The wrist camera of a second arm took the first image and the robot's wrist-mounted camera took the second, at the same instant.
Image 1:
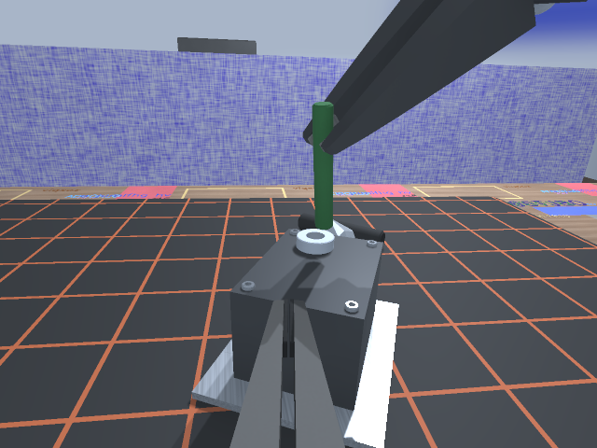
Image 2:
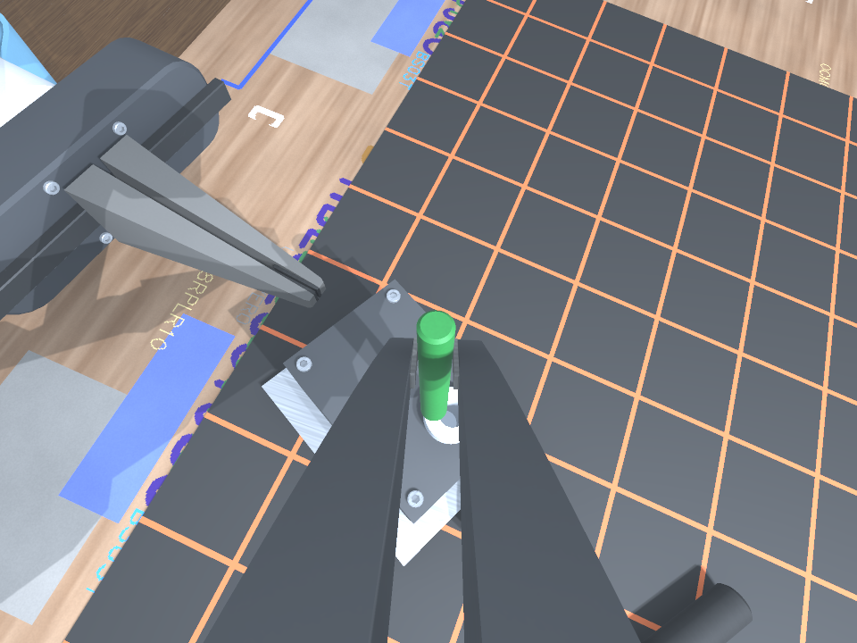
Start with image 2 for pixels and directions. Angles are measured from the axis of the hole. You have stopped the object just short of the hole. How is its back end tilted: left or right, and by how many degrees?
Left, 6°
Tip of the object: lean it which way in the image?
Left
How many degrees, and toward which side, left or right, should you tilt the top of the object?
6 degrees, right
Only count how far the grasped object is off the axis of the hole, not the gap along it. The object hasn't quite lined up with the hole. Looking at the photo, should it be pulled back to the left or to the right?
It should be pulled back to the right.
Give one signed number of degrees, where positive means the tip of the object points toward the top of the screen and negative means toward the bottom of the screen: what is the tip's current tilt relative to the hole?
-8
